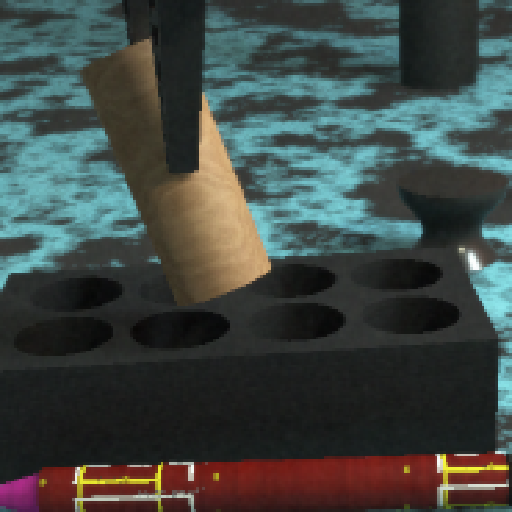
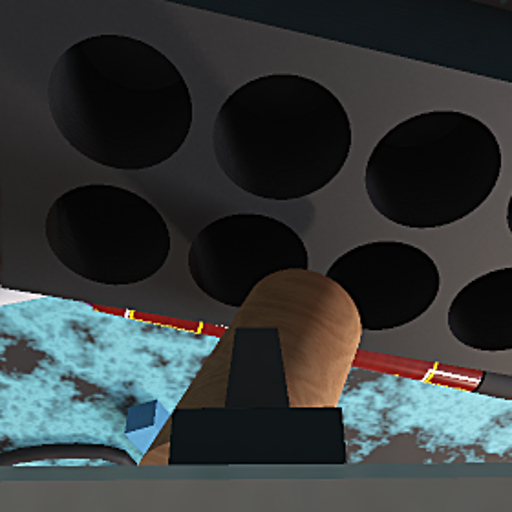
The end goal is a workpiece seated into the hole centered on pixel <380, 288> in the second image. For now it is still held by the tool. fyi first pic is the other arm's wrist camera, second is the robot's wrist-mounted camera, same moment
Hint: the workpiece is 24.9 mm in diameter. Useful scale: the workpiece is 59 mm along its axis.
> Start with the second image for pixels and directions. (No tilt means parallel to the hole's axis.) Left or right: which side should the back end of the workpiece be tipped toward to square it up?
Right
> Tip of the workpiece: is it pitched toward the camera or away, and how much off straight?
Away, 17.5°
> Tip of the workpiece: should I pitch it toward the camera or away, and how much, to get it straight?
Toward, 17.5°
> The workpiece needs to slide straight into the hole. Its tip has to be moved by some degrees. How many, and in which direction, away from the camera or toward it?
17.5 degrees, toward the camera.
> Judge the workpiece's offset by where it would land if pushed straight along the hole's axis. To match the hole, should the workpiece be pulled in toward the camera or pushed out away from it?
Pushed out
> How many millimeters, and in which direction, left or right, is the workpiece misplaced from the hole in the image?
17.1 mm, left
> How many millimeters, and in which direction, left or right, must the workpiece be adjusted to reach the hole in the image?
17.1 mm, right
